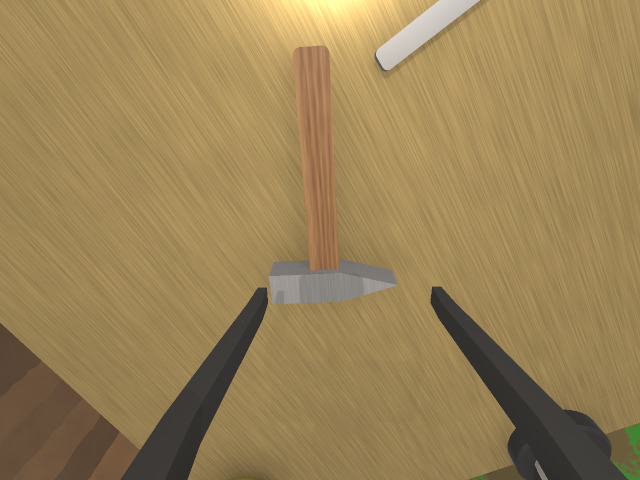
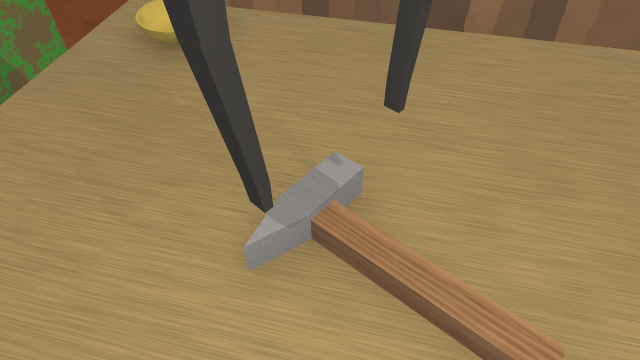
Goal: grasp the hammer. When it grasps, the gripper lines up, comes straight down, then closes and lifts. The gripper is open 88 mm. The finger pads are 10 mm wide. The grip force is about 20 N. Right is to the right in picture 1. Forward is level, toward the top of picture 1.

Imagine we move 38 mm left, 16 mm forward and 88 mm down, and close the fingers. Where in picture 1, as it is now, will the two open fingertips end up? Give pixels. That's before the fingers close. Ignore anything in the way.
(236, 216) and (350, 215)

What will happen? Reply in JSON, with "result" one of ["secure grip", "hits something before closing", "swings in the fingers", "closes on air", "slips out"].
{"result": "swings in the fingers"}
